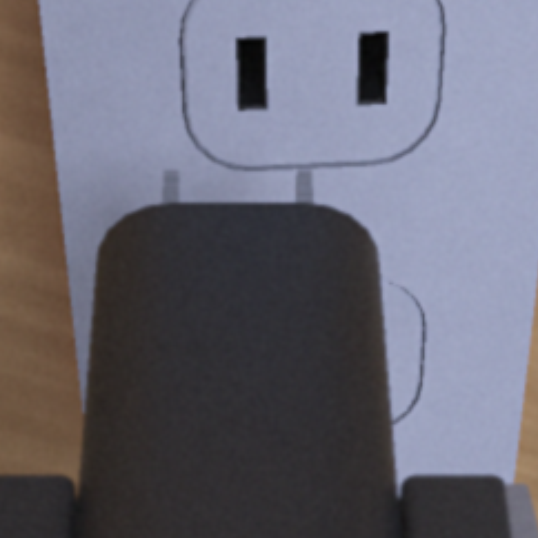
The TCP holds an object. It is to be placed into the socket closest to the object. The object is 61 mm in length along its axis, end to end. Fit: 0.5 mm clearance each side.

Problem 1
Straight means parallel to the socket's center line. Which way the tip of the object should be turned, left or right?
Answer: It should be turned to the left.
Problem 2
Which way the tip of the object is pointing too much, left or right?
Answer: It points too much to the right.
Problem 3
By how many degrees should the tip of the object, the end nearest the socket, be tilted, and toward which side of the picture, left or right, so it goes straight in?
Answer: 4° to the left
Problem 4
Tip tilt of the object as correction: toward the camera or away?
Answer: As correction, the tip should be tilted 9° away from the camera.
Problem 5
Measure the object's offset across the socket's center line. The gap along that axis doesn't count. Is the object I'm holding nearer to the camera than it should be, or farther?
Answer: It's farther than it should be.
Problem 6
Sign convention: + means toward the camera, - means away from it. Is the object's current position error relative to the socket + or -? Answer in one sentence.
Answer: The error is -.
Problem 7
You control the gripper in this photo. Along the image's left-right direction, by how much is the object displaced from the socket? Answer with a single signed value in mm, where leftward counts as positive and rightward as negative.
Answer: +9.2 mm
